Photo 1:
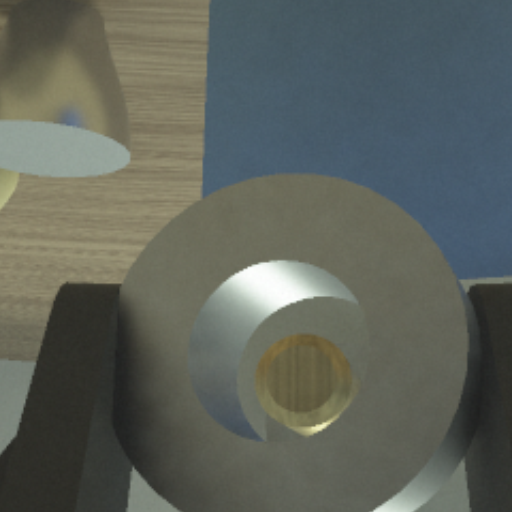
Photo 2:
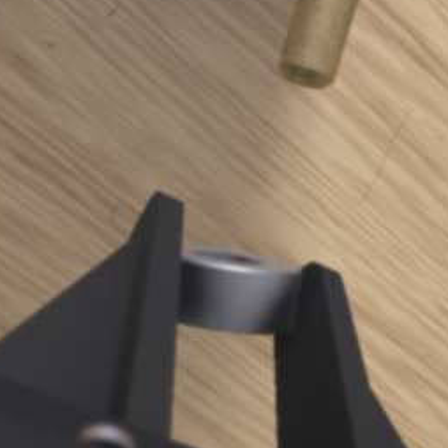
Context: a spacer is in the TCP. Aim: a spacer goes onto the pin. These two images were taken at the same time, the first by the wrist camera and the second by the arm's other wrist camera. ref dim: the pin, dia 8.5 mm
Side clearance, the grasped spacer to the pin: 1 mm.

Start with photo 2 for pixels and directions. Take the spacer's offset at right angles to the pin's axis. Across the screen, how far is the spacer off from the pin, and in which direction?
3.3 mm to the left
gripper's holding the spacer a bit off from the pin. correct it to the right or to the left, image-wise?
to the right
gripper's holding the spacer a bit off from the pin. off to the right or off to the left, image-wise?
to the left
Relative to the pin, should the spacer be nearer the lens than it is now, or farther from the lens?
Farther
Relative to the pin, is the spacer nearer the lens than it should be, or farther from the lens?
Nearer
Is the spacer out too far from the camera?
No
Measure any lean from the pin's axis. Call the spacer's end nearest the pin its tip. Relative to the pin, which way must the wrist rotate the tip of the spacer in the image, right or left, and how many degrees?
Right, 8 degrees
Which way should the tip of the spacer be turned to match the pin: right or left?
Right
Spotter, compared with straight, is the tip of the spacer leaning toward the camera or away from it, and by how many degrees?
Toward the camera, 6°
